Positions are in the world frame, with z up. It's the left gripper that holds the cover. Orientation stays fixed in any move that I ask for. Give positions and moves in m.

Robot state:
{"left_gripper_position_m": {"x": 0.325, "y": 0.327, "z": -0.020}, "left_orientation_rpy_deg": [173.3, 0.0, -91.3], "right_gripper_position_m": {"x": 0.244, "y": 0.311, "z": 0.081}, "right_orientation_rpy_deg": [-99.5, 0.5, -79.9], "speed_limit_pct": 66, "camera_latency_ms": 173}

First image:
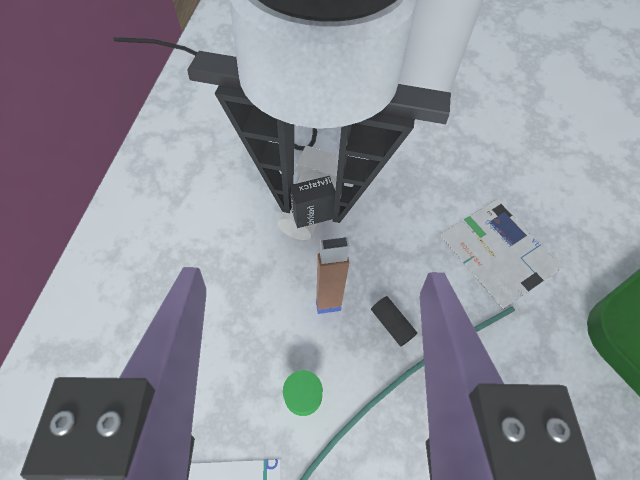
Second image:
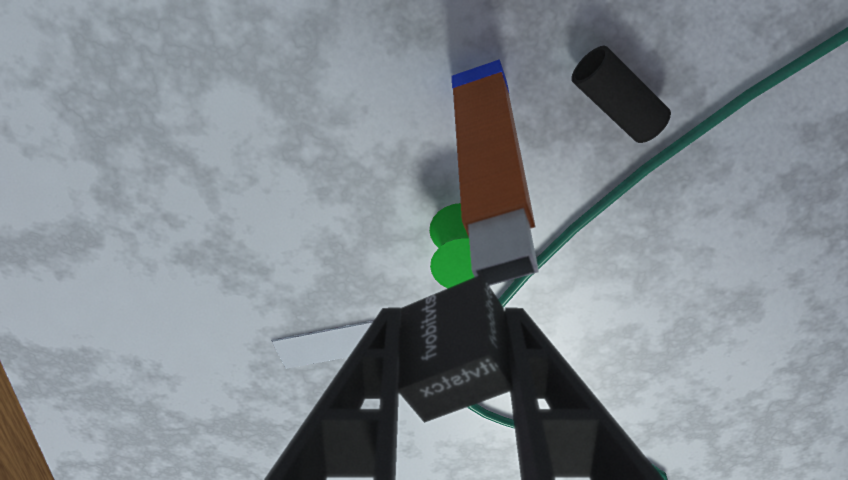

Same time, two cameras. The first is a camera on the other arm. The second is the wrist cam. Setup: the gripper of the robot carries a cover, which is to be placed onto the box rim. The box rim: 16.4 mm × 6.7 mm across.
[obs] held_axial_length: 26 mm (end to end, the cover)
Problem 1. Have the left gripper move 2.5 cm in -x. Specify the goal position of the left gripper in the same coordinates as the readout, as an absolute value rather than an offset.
{"x": 0.300, "y": 0.327, "z": -0.020}
